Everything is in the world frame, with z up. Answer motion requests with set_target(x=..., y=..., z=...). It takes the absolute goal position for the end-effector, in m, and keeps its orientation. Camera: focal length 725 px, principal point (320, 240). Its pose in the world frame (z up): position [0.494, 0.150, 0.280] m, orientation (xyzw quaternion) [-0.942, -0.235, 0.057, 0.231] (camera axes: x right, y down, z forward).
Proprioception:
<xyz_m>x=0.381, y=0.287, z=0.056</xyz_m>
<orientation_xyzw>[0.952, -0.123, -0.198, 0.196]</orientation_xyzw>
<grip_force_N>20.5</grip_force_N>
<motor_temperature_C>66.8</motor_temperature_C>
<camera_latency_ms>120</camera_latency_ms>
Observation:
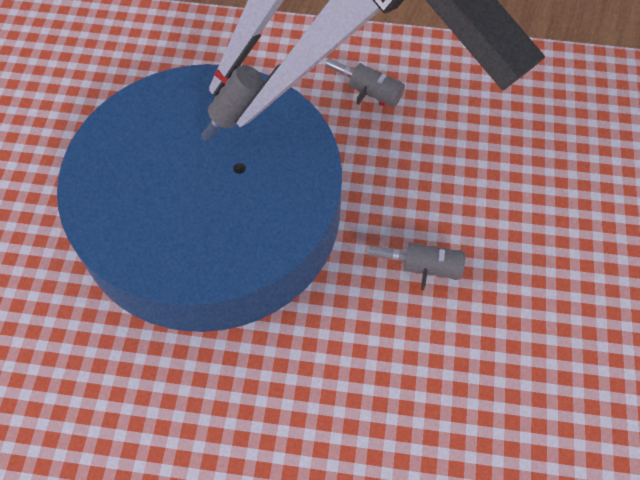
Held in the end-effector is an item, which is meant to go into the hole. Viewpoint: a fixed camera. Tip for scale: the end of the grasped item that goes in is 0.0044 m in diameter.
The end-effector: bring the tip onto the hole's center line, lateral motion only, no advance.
set_target(x=0.397, y=0.285, z=0.056)
